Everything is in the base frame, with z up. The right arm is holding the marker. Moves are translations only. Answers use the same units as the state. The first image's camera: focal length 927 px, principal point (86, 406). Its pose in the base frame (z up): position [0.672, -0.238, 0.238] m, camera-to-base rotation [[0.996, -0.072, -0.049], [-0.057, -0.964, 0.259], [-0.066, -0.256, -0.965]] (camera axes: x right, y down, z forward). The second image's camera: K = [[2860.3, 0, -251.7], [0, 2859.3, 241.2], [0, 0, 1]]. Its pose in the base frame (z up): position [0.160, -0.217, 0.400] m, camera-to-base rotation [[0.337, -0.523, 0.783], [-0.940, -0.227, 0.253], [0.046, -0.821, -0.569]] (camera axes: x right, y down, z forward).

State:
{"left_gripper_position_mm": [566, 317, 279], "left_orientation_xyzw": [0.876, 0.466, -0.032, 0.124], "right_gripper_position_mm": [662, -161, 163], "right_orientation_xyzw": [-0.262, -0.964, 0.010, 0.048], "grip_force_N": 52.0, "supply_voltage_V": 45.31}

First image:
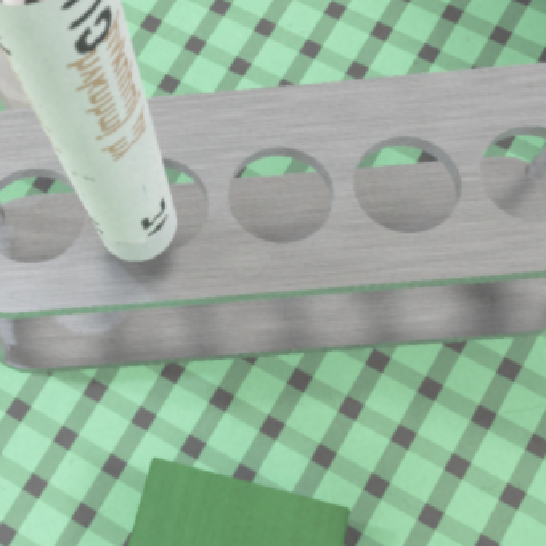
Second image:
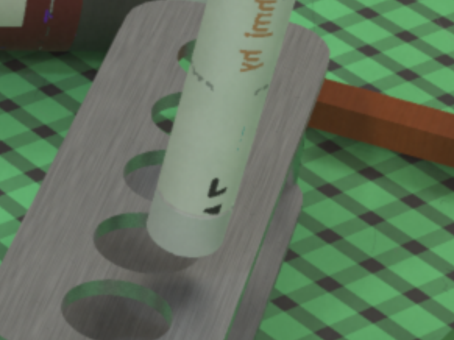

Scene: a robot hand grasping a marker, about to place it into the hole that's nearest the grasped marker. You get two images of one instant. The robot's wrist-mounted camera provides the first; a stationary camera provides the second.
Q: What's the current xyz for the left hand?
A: [566, 317, 279]
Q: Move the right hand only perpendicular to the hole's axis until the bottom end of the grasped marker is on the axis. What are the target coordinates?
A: [667, -153, 163]
